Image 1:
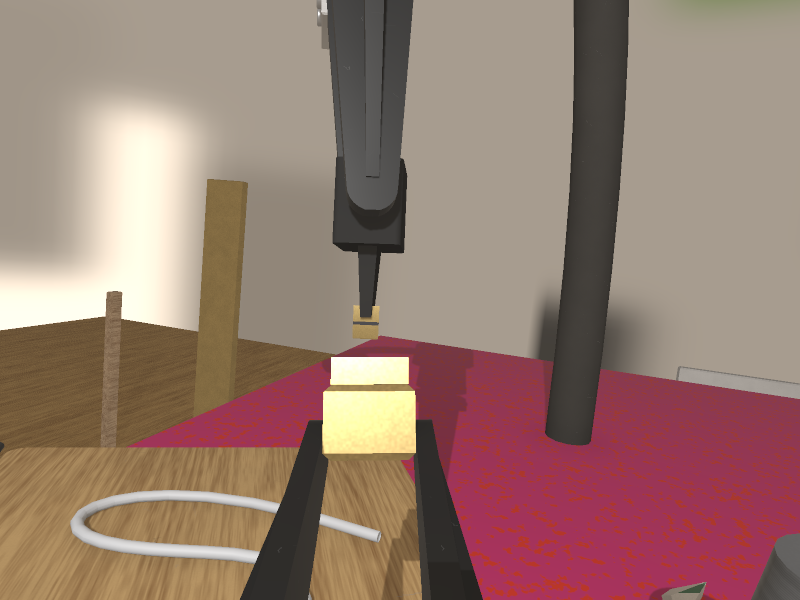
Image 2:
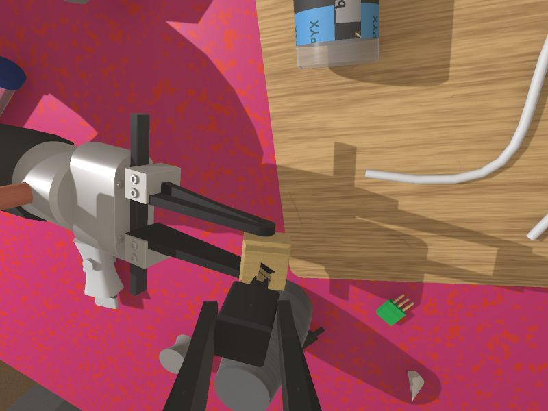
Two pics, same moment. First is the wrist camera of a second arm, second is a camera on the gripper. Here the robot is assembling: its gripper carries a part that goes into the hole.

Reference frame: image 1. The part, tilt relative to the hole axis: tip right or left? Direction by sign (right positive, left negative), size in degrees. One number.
-2.3

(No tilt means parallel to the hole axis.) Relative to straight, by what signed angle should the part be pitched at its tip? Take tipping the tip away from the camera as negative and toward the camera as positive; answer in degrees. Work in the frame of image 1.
+10.1°

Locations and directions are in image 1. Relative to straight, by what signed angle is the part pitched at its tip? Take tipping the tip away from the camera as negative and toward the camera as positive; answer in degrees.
-10.1°

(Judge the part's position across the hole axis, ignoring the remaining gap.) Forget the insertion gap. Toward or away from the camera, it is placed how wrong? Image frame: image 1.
Too much toward the camera

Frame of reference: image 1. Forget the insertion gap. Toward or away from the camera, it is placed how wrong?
Too much toward the camera

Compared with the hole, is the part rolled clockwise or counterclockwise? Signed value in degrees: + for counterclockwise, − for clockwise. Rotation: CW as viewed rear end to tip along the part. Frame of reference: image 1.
-4.7
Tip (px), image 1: (366, 338)
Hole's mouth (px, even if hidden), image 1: (371, 360)
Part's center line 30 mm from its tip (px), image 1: (371, 223)
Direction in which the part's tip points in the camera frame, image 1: [-0.04, 1.00, -0.03]
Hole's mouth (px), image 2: (265, 271)
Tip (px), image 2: (263, 274)
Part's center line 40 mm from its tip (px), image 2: (243, 332)
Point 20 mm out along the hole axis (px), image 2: (265, 294)
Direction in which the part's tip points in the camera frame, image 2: [0.14, -0.32, 0.94]
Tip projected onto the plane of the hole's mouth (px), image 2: (263, 268)
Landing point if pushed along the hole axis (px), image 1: (365, 360)
